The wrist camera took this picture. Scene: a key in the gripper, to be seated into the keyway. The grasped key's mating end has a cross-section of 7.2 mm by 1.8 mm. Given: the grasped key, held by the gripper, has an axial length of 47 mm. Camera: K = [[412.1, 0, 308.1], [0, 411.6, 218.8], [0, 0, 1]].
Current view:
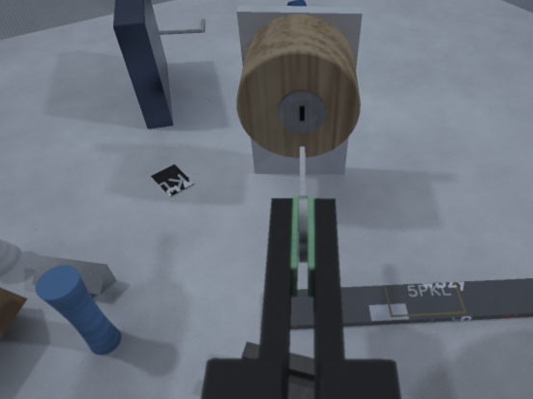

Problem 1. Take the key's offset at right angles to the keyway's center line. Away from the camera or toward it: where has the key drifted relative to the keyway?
Away from it
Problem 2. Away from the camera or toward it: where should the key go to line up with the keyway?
Toward it
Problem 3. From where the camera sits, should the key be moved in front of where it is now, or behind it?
in front
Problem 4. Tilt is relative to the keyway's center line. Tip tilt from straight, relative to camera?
5° toward the camera.
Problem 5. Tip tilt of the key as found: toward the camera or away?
As found, the tip is tilted 5° toward the camera.
